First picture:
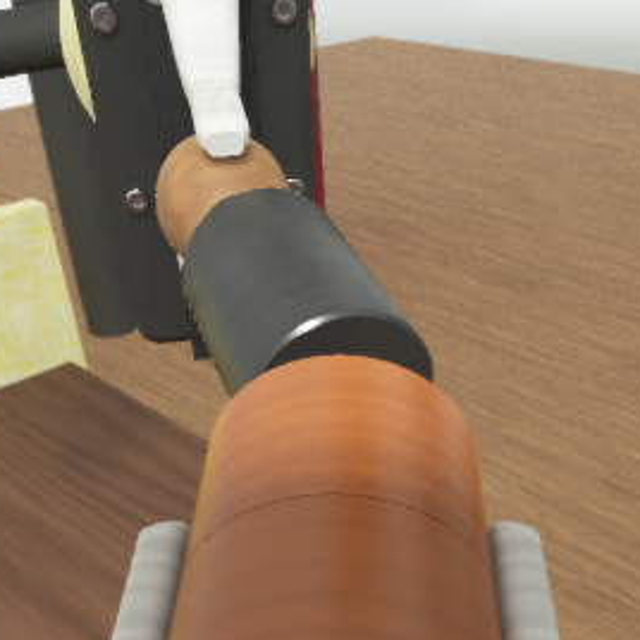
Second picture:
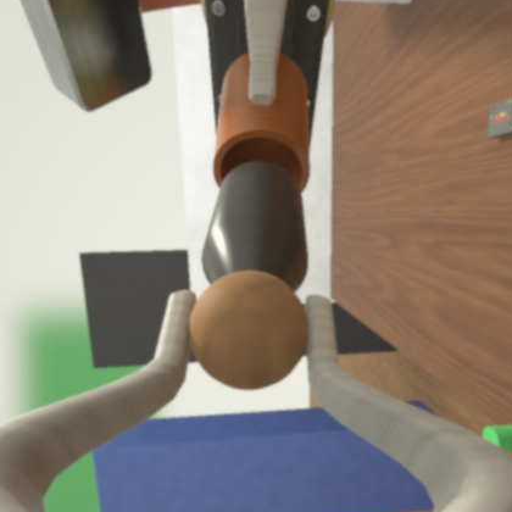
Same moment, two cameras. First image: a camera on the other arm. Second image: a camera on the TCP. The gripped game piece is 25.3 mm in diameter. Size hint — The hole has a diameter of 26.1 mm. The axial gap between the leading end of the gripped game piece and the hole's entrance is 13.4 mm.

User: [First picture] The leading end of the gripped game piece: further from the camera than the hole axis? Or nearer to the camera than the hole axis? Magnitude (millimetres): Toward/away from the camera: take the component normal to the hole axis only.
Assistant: further, 0.2 mm
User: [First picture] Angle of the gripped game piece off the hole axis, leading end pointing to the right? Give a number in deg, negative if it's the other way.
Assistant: 21
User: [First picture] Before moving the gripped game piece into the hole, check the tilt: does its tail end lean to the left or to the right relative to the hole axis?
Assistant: left
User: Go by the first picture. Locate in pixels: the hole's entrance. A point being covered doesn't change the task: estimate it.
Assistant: (343, 472)
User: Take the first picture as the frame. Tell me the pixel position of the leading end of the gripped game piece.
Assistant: (343, 405)
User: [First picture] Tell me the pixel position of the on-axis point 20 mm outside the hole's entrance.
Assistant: (346, 374)
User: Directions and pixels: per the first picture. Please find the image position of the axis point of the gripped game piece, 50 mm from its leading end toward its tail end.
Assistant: (240, 232)
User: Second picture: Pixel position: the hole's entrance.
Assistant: (261, 173)
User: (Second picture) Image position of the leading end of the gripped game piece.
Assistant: (260, 203)
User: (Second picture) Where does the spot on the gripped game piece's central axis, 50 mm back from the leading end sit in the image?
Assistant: (252, 298)
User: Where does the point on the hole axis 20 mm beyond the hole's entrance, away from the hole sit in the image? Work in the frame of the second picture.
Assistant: (259, 220)
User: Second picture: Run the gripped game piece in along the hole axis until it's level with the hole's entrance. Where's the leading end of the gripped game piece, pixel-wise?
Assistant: (261, 172)
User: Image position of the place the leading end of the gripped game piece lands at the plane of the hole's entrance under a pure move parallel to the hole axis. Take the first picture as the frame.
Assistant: (340, 473)
